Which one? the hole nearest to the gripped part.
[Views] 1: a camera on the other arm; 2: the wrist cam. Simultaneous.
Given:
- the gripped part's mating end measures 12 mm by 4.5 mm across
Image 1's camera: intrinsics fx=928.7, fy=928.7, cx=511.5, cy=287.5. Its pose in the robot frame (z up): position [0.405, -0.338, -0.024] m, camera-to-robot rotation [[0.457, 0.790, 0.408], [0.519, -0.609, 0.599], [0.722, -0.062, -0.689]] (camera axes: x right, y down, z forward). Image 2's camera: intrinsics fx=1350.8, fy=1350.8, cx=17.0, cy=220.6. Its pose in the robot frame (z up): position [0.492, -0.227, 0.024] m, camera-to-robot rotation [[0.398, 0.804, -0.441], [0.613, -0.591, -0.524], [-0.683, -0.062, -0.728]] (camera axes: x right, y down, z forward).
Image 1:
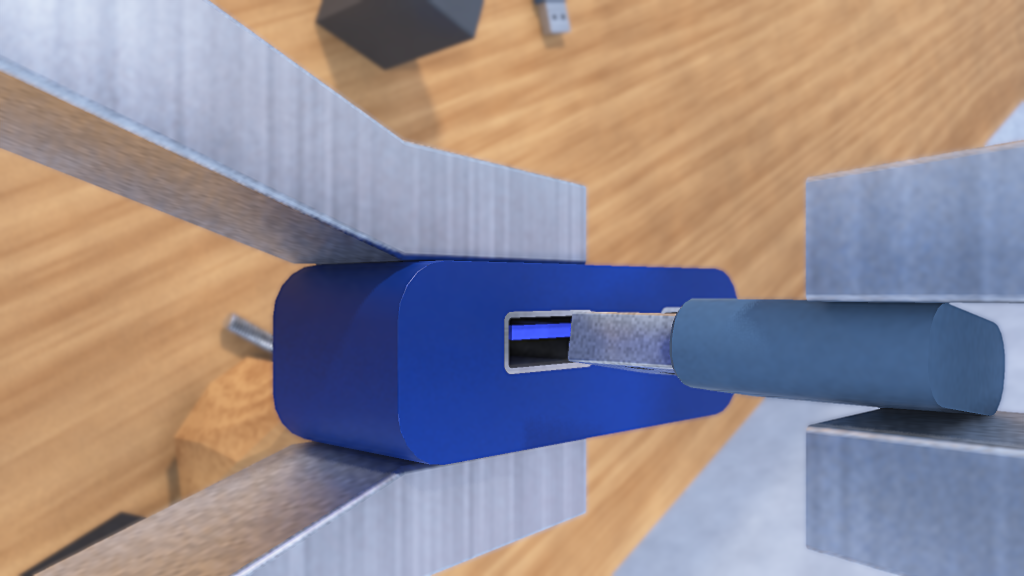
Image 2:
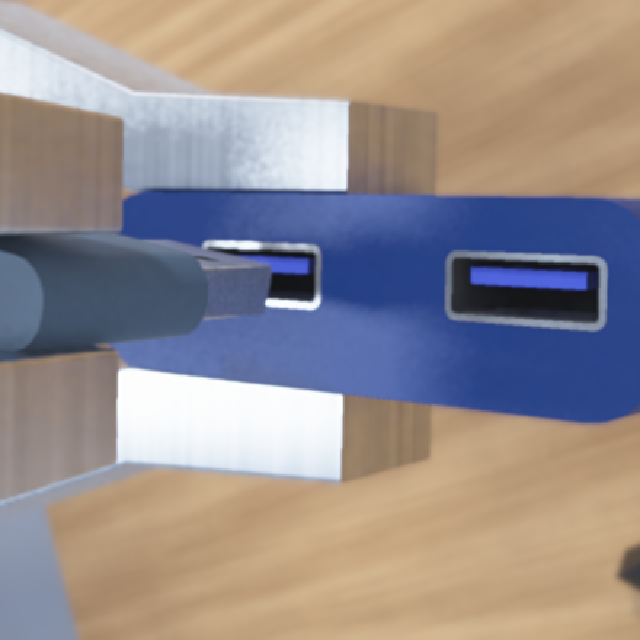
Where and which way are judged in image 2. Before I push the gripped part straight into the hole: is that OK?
Not yet. Turn the gripped part 9° counterclockwise, as seen from its back end. Then push it straight in.
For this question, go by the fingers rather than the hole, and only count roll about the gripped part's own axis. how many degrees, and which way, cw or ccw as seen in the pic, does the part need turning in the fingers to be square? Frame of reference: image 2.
9° ccw
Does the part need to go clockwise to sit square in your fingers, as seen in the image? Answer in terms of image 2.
No
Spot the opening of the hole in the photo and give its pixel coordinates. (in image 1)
(551, 340)
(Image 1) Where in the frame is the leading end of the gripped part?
(609, 343)
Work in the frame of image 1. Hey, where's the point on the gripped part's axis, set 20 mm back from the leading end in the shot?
(810, 353)
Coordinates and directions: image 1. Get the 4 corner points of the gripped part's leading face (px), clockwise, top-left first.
(570, 310), (648, 327), (644, 373), (565, 360)
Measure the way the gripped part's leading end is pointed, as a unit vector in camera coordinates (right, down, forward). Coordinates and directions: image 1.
[-0.72, 0.00, 0.69]
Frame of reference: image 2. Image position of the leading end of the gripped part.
(214, 275)
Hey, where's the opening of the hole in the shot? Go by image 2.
(259, 273)
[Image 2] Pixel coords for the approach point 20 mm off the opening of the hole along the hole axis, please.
(126, 280)
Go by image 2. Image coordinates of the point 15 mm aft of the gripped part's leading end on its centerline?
(109, 281)
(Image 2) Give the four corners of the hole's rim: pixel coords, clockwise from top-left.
(206, 246), (316, 251), (315, 303), (205, 295)
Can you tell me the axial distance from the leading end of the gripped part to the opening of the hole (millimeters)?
7.3
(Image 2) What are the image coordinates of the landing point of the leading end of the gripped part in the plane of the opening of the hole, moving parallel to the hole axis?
(259, 273)
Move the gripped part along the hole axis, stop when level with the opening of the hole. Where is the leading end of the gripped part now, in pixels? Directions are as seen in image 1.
(551, 340)
